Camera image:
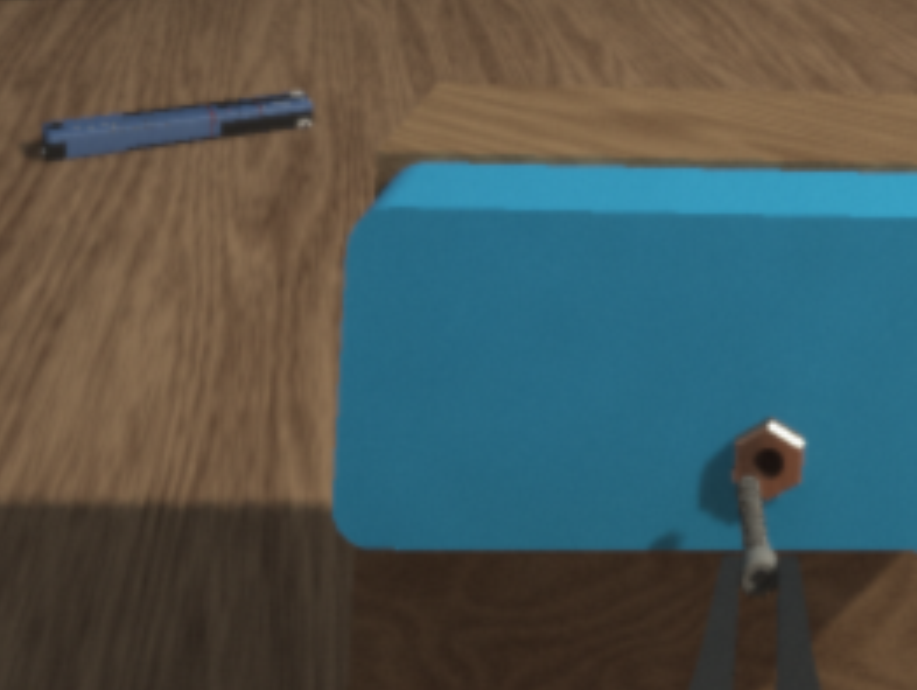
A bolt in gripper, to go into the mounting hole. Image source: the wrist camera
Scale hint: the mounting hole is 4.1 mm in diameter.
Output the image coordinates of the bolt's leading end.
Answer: (748, 487)
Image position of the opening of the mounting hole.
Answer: (768, 464)
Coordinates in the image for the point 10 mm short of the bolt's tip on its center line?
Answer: (754, 535)
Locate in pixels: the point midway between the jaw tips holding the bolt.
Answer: (759, 577)
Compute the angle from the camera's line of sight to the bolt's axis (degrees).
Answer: 31
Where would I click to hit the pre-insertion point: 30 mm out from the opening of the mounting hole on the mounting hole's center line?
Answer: (763, 616)
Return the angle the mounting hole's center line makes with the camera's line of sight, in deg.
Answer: 29
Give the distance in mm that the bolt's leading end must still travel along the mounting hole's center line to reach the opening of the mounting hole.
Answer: 2.1 mm
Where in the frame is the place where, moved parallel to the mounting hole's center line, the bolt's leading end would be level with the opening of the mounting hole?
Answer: (748, 478)
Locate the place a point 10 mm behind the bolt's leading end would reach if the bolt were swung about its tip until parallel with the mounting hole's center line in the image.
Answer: (745, 534)
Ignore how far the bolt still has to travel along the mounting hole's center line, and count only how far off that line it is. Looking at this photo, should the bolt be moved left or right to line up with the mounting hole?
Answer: It should be moved right.
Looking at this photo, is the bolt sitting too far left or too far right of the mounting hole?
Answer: It's sitting too far left.
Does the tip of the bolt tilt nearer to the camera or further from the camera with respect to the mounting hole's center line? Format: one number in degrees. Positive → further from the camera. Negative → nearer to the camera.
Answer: -1
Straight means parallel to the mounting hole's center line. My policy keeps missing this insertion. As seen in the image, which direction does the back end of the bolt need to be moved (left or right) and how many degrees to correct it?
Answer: Left, 6 degrees
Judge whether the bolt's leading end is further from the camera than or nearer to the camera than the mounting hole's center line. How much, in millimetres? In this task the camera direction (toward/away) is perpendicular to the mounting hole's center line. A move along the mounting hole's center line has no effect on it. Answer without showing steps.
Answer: 1.8 mm further
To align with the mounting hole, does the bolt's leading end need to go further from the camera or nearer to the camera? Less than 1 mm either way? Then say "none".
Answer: nearer
